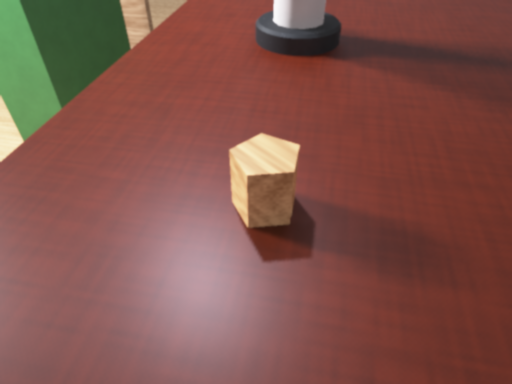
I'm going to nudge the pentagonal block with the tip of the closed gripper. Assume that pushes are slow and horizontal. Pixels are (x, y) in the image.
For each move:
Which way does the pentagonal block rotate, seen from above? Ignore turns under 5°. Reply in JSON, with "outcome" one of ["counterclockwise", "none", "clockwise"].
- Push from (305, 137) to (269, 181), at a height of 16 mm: {"outcome": "none"}
